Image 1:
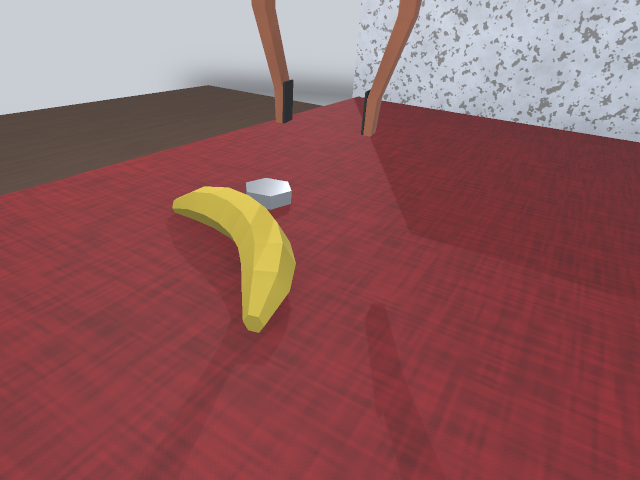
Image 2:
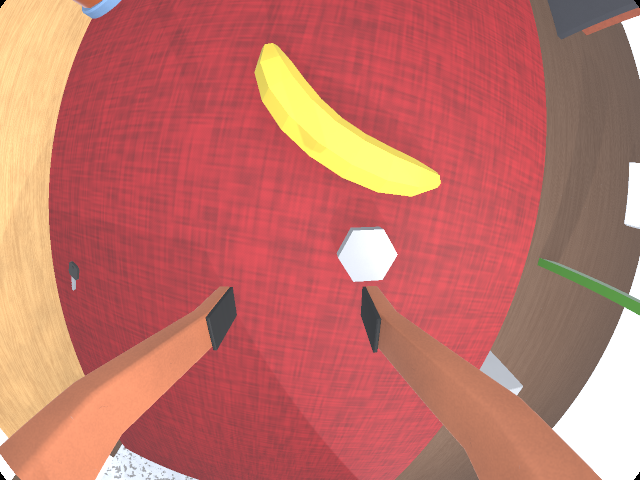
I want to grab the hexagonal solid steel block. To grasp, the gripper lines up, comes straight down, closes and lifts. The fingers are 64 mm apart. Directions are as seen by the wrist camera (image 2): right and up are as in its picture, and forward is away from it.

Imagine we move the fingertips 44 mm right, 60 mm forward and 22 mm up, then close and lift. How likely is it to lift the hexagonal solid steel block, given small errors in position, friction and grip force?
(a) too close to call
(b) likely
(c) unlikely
b

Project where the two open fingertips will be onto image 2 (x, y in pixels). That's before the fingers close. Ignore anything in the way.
(321, 252) and (405, 250)

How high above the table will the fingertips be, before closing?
8 mm
